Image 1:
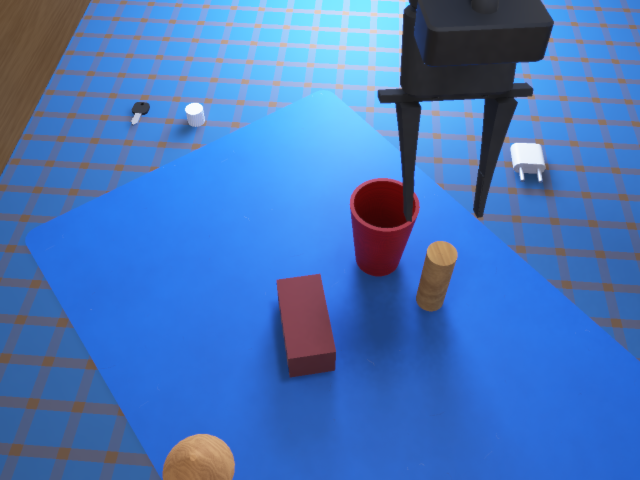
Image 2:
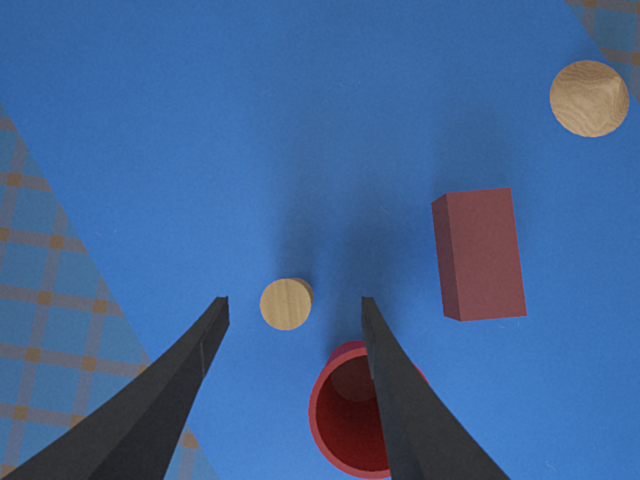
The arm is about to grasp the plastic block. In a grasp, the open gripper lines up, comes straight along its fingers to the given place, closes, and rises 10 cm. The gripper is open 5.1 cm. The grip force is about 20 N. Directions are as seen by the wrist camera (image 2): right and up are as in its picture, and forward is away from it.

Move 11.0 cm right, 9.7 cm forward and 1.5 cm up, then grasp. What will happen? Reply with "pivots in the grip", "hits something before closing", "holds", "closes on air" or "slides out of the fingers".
holds

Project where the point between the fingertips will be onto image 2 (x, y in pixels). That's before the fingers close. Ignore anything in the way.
[481, 259]

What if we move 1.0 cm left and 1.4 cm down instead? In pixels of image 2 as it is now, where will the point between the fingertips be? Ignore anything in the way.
[268, 345]

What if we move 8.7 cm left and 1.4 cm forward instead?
[90, 304]
